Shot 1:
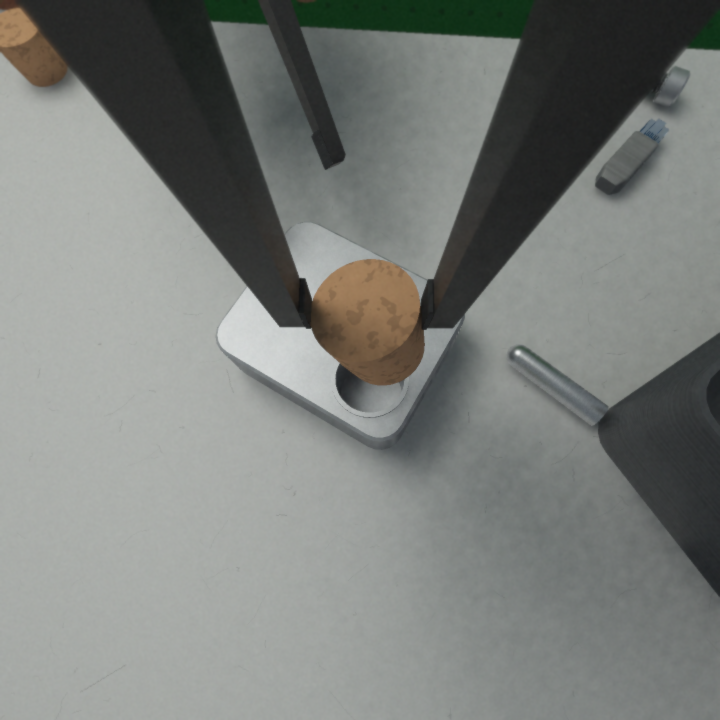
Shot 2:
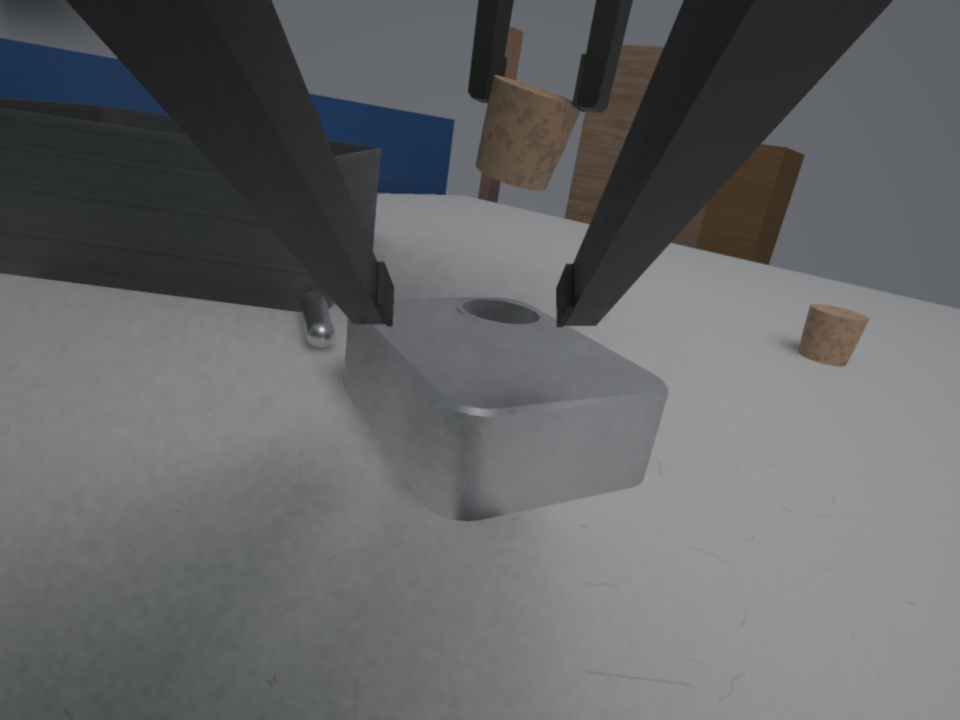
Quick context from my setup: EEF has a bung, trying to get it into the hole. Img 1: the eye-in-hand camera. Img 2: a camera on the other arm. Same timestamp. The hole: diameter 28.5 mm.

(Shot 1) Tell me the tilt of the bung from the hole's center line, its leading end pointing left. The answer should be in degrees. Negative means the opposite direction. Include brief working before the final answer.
Leading end at (384, 347)
20 mm back along its center line: (370, 320)
If it were straight, that would be at (385, 323)
The difference has a component of 14.9 px left
At about 3.63 px/mm, that's 14.9 / 3.63 = 4.1 mm
Its back end leans asin(4.1 / 20) = 12° that way, so its leading end points right
Answer: -12
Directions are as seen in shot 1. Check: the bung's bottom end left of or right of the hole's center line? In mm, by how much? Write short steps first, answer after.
Leading end at (384, 347), hole at (369, 378)
Gap along the axis ≈ 46.2 mm
Pushed straight in, it lands at (383, 383)
Its miss has a component of 14.2 px right
Scale that way ≈ 2.43 px/mm
Offset = 14.2 / 2.43 = 5.8 mm
Answer: 5.8 mm right
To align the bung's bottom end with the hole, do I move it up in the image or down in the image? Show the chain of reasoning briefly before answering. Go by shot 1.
Leading end at (384, 347), hole at (369, 378)
Gap along the axis ≈ 46.2 mm
Pushed straight in, it lands at (383, 383)
Its miss has a component of 5.2 px down in the image
Scale that way ≈ 2.35 px/mm
Offset = 5.2 / 2.35 = 2.2 mm
Answer: Up
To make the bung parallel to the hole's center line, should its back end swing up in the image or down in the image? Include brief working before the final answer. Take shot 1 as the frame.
Leading end at (384, 347)
20 mm back along its center line: (370, 320)
If it were straight, that would be at (385, 323)
The difference has a component of 3.3 px up in the image
At about 3.37 px/mm, that's 3.3 / 3.37 = 1.0 mm
Its back end leans asin(1.0 / 20) = 3° that way, so its leading end points down in the image
Answer: Down
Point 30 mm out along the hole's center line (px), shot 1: (367, 356)
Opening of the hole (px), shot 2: (501, 311)
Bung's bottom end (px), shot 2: (510, 176)
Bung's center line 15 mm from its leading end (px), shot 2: (525, 132)
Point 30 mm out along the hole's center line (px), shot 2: (515, 228)
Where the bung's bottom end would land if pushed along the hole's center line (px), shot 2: (490, 306)
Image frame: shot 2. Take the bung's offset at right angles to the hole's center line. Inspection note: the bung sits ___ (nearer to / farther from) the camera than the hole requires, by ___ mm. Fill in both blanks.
Farther from, 4.6 mm
